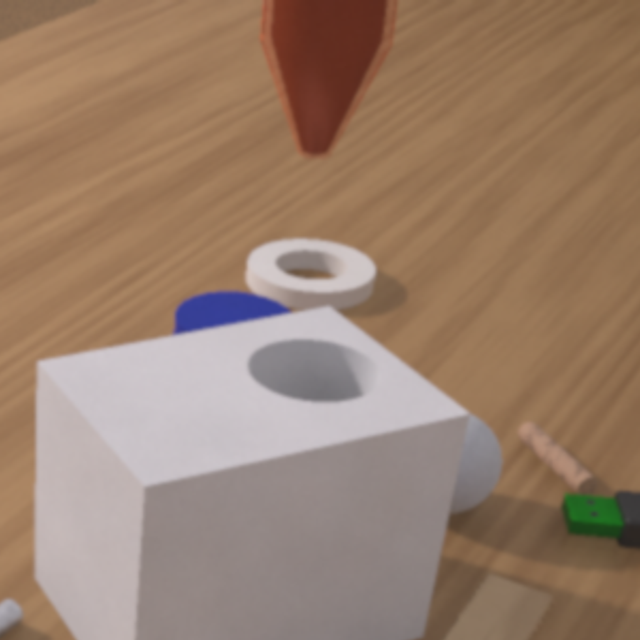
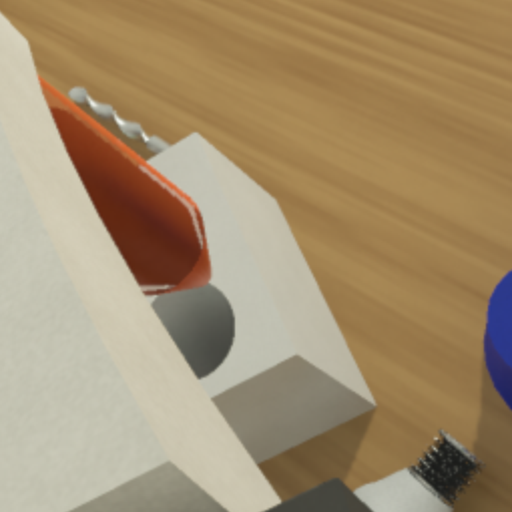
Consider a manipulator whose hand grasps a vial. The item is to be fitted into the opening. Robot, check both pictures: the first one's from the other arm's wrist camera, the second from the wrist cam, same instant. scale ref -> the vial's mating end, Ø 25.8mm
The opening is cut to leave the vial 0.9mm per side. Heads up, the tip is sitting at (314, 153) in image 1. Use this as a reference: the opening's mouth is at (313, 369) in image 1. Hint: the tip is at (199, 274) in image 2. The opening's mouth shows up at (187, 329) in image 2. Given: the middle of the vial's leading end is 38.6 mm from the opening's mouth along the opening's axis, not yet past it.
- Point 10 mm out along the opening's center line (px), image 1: (319, 326)
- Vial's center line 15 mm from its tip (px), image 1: (321, 82)
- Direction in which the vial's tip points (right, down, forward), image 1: [0.03, 0.82, 0.57]
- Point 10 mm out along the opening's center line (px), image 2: (170, 319)
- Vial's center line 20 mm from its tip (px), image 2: (158, 244)
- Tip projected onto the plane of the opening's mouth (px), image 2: (267, 319)
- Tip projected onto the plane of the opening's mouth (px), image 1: (293, 320)
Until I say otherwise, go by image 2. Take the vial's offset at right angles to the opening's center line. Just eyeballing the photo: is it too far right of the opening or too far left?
It's too far right.
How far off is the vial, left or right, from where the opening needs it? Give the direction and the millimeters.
23 mm right
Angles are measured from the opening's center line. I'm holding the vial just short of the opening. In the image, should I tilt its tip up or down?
Up
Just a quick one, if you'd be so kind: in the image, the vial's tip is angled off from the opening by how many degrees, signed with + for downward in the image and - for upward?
+2°
